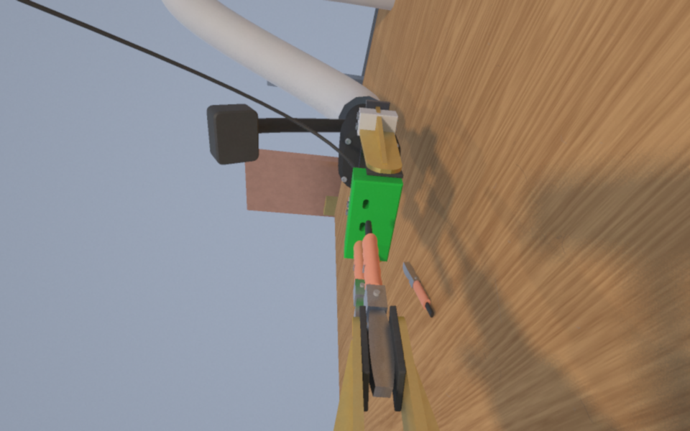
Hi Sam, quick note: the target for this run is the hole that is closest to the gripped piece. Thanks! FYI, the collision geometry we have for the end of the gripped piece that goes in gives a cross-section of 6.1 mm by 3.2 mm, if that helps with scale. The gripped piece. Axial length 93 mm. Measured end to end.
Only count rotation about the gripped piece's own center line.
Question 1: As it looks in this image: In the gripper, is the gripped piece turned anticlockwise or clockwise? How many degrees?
6 deg clockwise
